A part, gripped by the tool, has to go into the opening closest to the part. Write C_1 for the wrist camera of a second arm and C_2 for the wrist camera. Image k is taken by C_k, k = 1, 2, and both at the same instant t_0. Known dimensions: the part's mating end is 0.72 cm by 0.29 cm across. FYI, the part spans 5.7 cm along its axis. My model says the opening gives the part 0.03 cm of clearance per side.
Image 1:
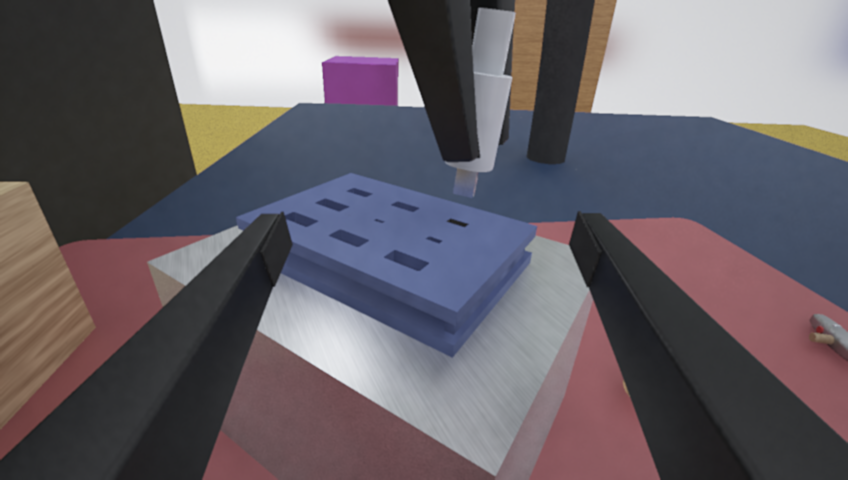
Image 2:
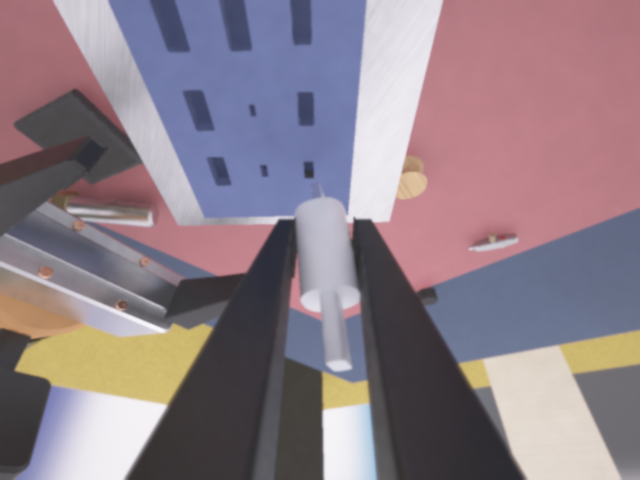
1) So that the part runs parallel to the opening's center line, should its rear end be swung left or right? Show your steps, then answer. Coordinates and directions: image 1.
Tip at (463, 194)
50 mm back along its center line: (492, 37)
If it were straight, that would be at (477, 36)
The difference has a component of 14.5 px right
At about 3.4 px/mm, that's 14.5 / 3.4 = 4.3 mm
Its rear end leans asin(4.3 / 50) = 5° that way, so its tip points left
So: left
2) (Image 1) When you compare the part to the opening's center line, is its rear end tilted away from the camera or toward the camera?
away
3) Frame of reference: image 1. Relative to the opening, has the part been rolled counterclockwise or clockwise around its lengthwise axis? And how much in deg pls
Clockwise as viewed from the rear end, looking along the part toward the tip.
15° counterclockwise
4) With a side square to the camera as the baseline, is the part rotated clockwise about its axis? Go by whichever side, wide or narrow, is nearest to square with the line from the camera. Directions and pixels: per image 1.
yes
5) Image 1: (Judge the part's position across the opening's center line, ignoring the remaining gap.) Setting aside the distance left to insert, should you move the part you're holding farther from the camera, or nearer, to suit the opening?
Nearer
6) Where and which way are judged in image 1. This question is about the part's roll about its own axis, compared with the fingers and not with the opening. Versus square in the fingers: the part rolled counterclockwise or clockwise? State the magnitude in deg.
14° counterclockwise
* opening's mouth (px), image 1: (457, 222)
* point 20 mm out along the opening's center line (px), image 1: (462, 169)
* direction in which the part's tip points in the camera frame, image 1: [-0.13, 0.89, 0.45]
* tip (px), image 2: (317, 189)
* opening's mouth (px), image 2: (308, 170)
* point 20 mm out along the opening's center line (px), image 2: (308, 211)
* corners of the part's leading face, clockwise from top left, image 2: (310, 183), (318, 181), (324, 195), (316, 197)
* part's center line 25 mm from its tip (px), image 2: (325, 252)
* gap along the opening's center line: 10.0 mm
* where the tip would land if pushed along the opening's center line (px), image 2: (317, 169)
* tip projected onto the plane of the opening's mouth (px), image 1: (461, 219)
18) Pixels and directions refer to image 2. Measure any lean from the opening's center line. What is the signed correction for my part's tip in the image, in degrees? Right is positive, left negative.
5°
